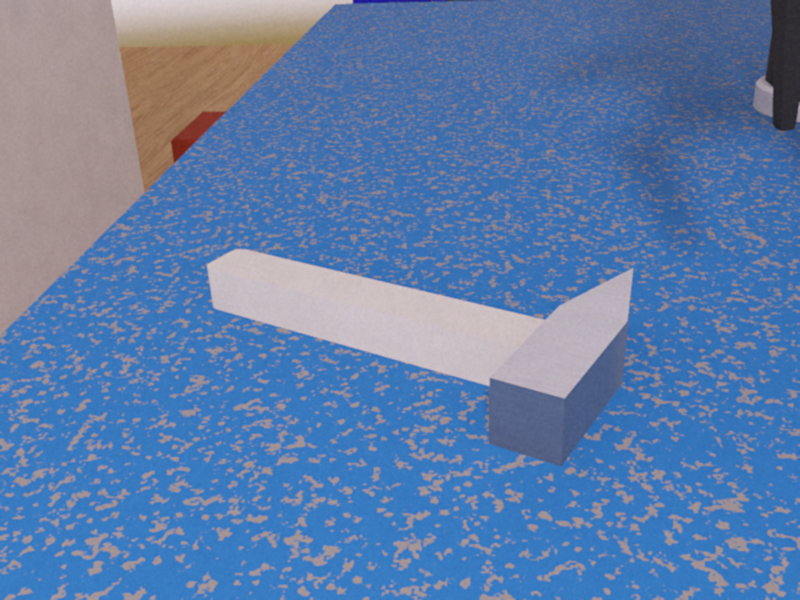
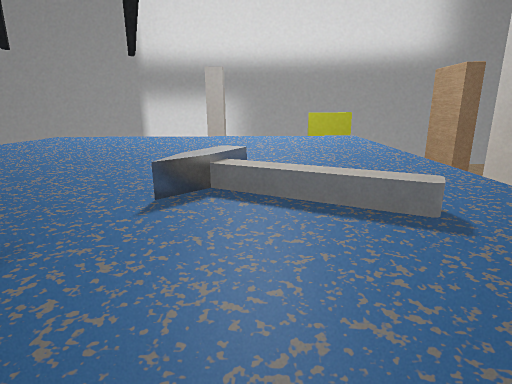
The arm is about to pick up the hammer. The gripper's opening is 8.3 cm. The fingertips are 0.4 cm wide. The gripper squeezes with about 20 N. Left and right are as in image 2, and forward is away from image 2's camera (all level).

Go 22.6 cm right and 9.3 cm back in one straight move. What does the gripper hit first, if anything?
Nothing
